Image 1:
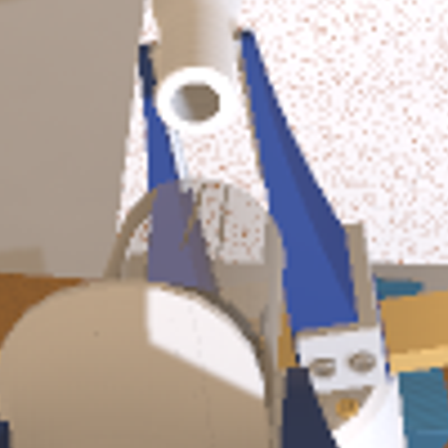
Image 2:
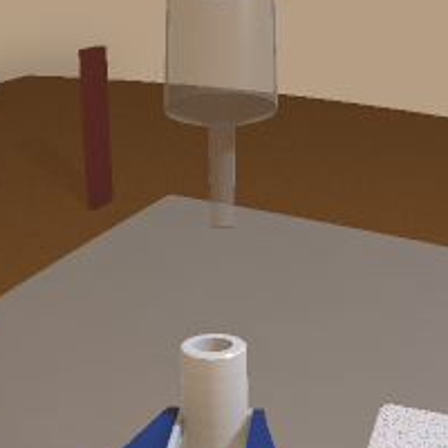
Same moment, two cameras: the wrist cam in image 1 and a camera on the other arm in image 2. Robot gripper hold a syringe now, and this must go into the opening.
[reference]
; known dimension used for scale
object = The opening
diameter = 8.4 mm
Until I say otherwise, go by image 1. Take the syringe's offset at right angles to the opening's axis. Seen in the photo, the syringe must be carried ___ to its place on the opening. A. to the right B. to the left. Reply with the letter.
B
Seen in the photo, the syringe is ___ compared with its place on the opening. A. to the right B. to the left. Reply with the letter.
A
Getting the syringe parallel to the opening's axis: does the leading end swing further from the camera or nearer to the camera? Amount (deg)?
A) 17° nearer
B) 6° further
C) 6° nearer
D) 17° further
A
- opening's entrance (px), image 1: (195, 102)
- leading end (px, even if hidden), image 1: (213, 192)
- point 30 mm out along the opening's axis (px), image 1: (195, 214)
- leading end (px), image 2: (223, 227)
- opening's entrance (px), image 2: (213, 344)
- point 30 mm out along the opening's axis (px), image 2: (209, 201)
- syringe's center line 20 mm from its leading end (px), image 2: (221, 129)
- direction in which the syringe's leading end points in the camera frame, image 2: [0.03, 1.00, -0.02]
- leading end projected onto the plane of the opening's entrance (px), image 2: (226, 345)
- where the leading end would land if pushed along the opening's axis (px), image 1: (212, 102)
